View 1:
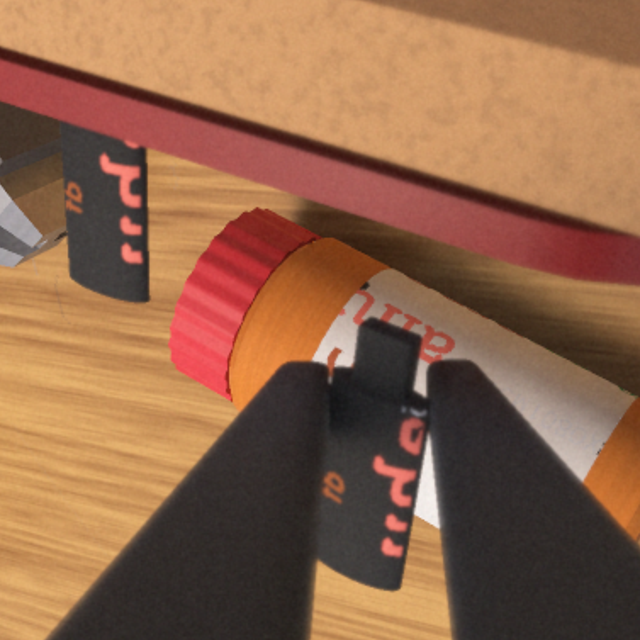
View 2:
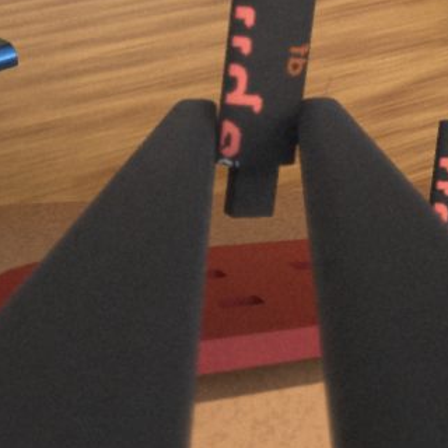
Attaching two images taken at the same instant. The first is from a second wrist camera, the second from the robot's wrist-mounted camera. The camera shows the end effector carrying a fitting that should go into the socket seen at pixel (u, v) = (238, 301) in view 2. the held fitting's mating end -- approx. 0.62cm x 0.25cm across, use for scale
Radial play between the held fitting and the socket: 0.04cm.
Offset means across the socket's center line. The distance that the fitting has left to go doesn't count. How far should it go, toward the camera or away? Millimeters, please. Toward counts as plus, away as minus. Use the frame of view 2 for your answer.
-5.9 mm

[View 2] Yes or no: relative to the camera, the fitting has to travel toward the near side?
No

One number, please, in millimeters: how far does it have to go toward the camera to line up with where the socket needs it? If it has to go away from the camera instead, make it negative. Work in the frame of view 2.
-5.9 mm

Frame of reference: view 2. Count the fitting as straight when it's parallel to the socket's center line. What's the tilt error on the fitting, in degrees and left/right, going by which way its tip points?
2° left
